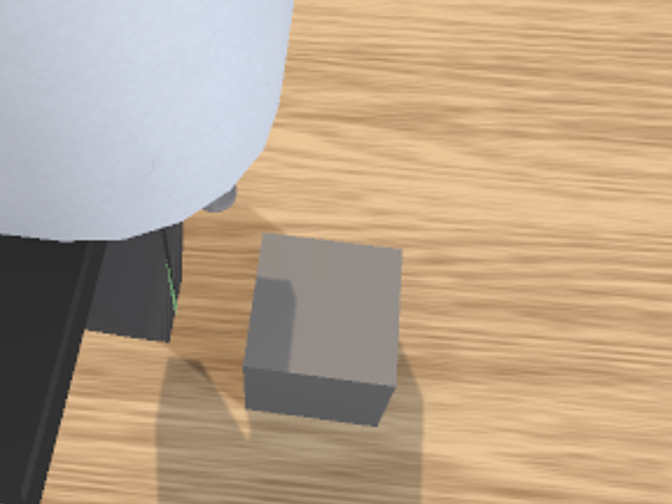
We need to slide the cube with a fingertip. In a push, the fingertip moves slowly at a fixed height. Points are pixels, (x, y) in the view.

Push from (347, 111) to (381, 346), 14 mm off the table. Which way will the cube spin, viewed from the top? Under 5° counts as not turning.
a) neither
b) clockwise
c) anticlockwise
b
